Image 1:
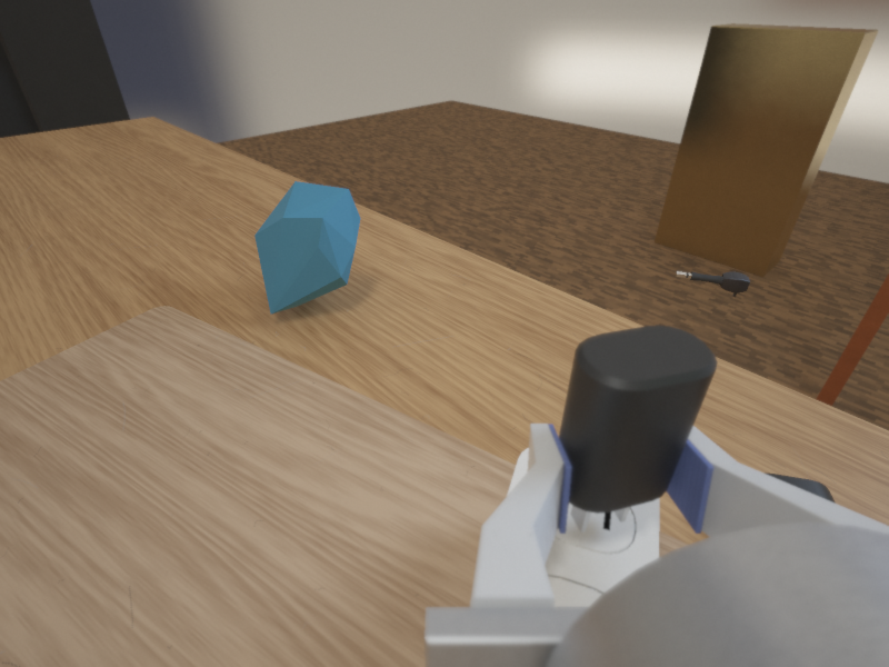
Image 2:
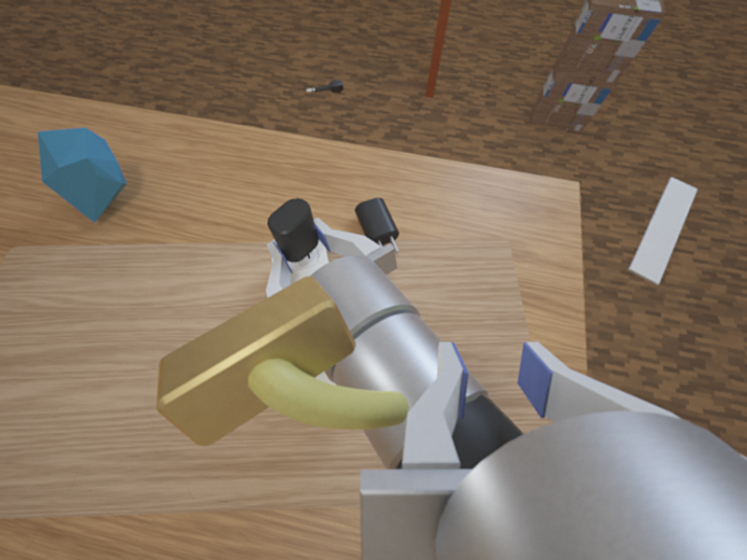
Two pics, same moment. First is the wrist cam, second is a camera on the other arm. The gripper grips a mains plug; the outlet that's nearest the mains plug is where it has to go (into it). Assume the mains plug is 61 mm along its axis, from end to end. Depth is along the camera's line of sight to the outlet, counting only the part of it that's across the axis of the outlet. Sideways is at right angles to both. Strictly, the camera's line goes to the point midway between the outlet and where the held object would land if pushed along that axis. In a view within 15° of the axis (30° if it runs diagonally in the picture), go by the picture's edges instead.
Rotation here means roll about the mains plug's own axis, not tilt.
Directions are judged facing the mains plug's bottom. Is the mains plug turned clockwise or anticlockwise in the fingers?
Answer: clockwise
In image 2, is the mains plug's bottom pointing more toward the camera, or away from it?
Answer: away
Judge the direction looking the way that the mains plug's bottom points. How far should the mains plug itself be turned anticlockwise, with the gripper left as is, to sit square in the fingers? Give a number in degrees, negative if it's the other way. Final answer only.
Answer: -15
